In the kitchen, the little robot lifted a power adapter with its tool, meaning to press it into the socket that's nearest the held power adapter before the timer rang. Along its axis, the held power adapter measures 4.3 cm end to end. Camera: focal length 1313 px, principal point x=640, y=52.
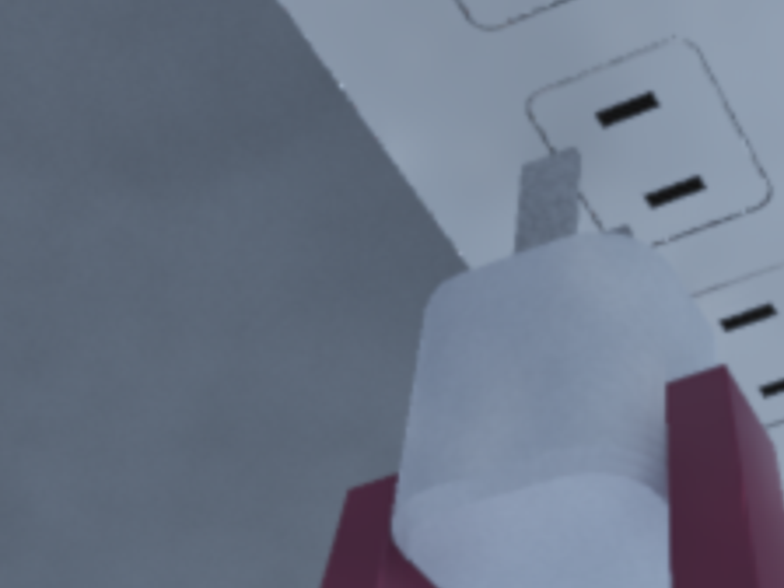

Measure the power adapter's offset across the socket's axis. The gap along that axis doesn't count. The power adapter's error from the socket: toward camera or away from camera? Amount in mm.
Away from camera, 1.3 mm.

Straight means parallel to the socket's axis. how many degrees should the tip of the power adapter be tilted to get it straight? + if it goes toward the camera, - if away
-5.2°

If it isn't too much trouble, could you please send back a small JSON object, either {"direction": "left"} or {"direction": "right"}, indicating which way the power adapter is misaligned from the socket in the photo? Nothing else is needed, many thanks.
{"direction": "left"}

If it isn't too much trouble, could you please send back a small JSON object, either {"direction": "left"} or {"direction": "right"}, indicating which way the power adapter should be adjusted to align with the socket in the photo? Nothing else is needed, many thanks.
{"direction": "right"}
